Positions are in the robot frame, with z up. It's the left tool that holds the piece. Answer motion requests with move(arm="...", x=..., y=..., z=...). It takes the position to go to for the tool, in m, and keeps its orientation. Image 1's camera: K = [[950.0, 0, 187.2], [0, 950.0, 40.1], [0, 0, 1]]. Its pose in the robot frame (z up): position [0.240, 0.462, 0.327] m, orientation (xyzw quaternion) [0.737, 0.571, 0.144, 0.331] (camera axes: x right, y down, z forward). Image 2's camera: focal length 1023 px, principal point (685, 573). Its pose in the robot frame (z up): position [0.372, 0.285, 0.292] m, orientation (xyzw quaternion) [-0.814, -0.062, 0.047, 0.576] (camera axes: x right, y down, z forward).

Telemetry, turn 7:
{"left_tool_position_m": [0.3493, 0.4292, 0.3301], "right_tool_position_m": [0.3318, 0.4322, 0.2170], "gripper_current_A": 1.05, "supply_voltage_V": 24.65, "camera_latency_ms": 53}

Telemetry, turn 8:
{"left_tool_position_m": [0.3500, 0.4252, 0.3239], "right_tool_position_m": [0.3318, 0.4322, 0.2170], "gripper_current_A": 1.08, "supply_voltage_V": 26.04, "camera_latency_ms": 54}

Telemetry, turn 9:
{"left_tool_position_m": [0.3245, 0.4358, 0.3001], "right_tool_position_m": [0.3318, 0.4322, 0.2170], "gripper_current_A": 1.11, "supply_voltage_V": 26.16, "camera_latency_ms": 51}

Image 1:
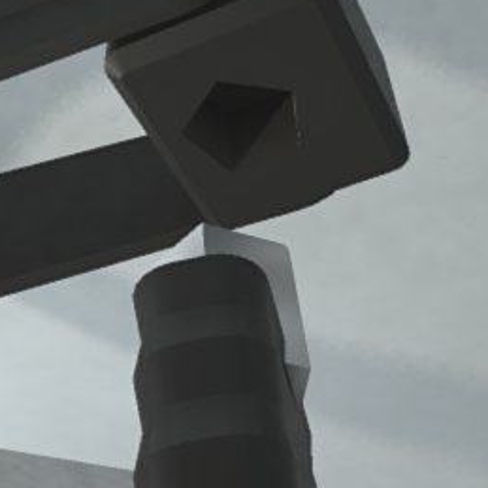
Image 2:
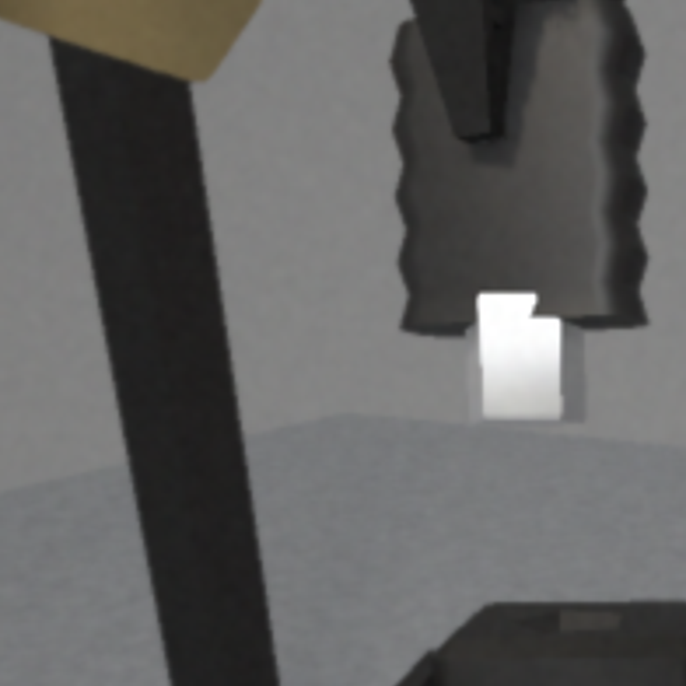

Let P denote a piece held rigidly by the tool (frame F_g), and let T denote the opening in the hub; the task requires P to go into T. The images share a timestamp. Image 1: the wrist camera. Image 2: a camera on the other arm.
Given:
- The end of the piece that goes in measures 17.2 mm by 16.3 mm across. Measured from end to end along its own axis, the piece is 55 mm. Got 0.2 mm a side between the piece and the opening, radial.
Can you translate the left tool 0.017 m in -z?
move(arm="left", x=0.3245, y=0.4358, z=0.2831)
